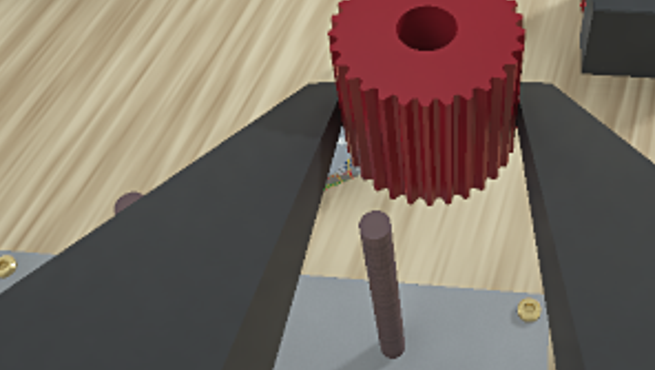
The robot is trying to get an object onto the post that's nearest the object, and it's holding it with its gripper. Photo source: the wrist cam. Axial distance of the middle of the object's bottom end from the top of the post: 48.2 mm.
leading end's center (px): x=430, y=132
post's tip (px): x=374, y=224
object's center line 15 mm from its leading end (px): x=428, y=70
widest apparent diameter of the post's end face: 33 px
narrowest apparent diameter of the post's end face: 28 px
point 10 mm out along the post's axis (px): x=371, y=199
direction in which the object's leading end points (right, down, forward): [0.00, 0.66, 0.75]
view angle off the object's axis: 36°
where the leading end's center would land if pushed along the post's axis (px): x=435, y=271
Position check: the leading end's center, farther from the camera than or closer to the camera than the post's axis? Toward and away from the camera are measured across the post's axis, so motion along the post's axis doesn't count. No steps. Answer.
closer
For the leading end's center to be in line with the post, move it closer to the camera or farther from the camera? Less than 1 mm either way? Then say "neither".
farther
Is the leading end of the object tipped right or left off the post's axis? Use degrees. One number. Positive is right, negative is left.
0
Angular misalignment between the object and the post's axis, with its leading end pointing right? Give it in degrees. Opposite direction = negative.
0
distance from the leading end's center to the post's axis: 17 mm
